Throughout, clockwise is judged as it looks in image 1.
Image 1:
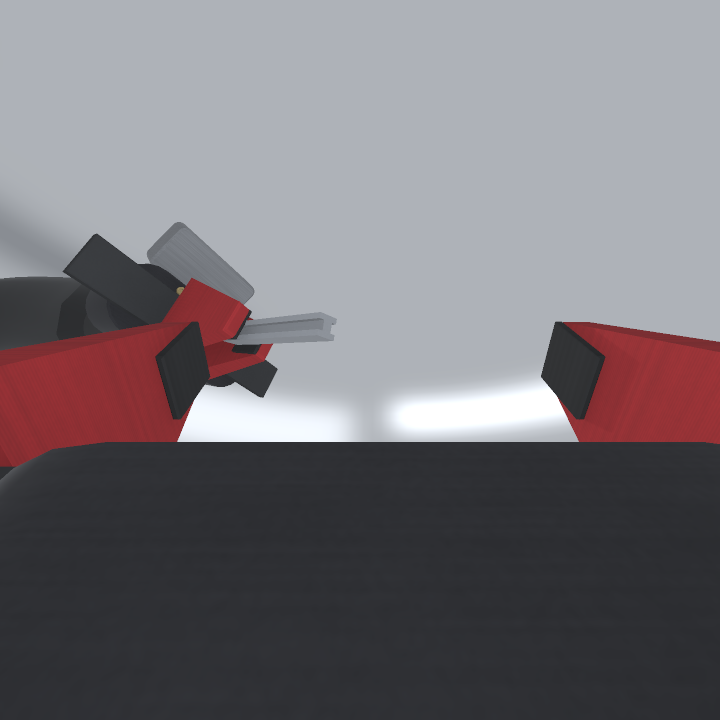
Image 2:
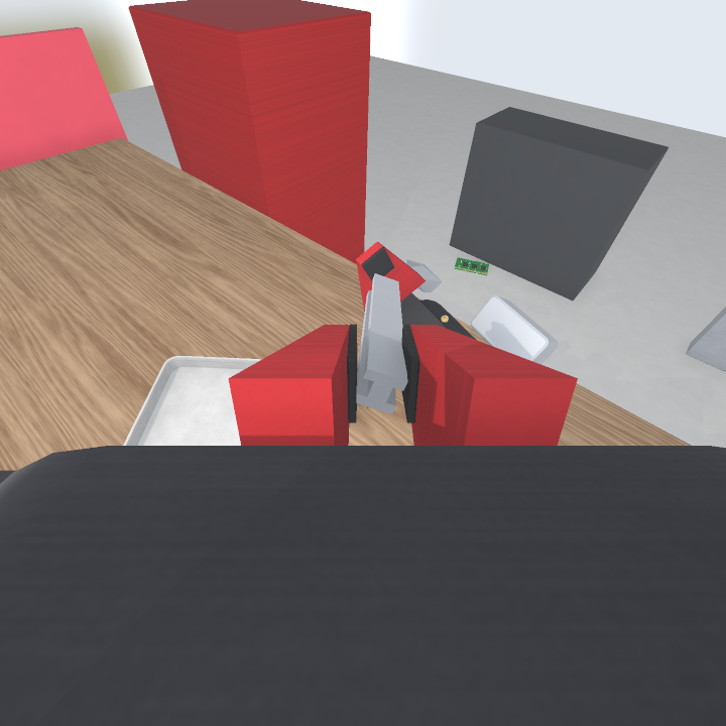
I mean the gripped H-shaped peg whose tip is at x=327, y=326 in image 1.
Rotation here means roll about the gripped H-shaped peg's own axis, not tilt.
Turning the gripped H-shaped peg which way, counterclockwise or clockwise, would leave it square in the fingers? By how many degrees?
clockwise, 19 degrees
